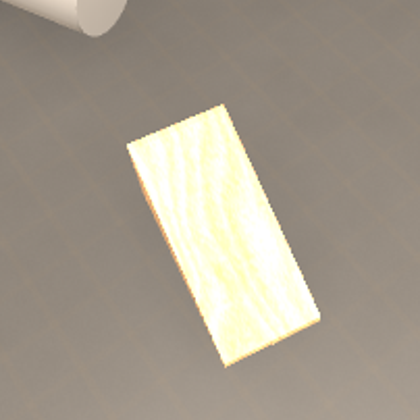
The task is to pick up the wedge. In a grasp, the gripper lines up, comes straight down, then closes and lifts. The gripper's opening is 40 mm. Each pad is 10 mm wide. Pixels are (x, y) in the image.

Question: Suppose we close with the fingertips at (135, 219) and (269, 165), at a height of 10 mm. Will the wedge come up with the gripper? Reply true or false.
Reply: true
